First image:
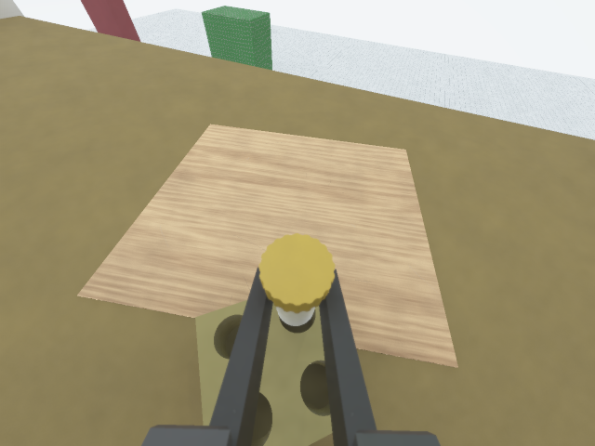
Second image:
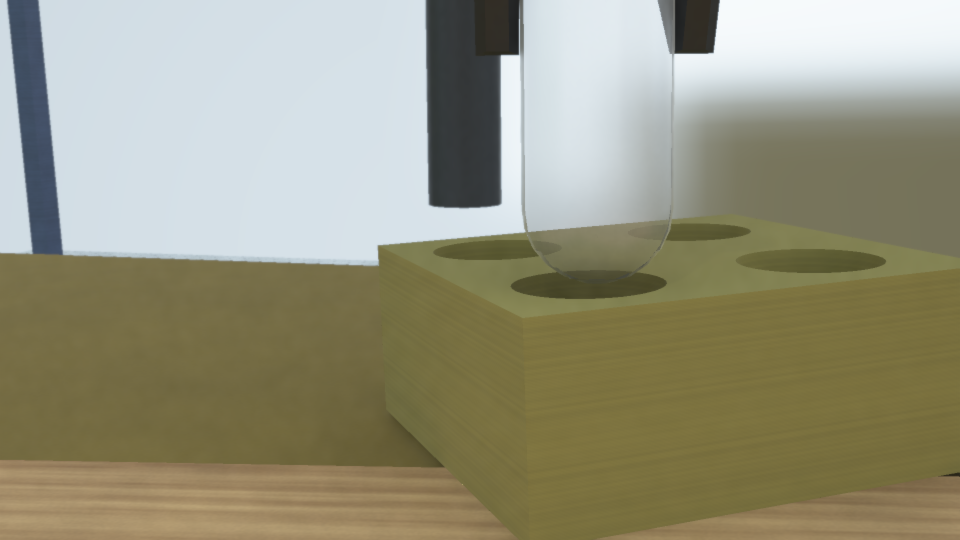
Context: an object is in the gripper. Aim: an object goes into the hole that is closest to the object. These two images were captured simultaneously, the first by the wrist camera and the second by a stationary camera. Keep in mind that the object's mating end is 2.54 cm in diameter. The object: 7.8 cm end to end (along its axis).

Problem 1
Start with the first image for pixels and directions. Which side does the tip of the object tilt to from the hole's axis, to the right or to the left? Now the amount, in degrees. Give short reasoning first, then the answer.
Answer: Tip at (295, 309)
50 mm back along its center line: (296, 287)
If it were straight, that would be at (298, 284)
The difference has a component of 2.4 px to the left
At about 1.9 px/mm, that's 2.4 / 1.9 = 1.3 mm
Its upper end leans asin(1.3 / 50) = 1° that way, so its tip points to the right
So: 1 degree right
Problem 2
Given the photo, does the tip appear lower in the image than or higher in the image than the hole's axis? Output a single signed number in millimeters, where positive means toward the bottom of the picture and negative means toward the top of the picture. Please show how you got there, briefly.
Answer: Tip at (295, 309), hole at (297, 312)
Gap along the axis ≈ 0.7 mm
Pushed straight in, it lands at (295, 309)
Its miss has a component of 2.7 px toward the top of the picture
Scale that way ≈ 1.47 px/mm
Offset = 2.7 / 1.47 = 1.8 mm
So: -1.8
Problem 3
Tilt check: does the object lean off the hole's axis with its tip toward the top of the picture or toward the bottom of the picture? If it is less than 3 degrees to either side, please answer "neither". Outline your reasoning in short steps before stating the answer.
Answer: Tip at (295, 309)
50 mm back along its center line: (296, 287)
If it were straight, that would be at (298, 284)
The difference has a component of 2.7 px toward the bottom of the picture
At about 1.87 px/mm, that's 2.7 / 1.87 = 1.4 mm
Its upper end leans asin(1.4 / 50) = 2° that way, so its tip points toward the top of the picture
So: neither
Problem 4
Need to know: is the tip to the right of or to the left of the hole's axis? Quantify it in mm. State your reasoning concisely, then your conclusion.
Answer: Tip at (295, 309), hole at (297, 312)
Gap along the axis ≈ 0.7 mm
Pushed straight in, it lands at (295, 309)
Its miss has a component of 1.8 px to the left
Scale that way ≈ 1.4 px/mm
Offset = 1.8 / 1.4 = 1.3 mm
So: 1.3 mm left
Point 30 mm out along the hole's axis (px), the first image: (299, 299)
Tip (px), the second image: (596, 281)
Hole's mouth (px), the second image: (588, 283)
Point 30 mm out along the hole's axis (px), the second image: (584, 106)
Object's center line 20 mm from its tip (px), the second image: (596, 163)
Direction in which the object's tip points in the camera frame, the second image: [0.01, 0.99, 0.13]
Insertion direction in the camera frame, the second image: [0.04, 0.99, 0.16]
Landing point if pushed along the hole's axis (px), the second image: (596, 285)
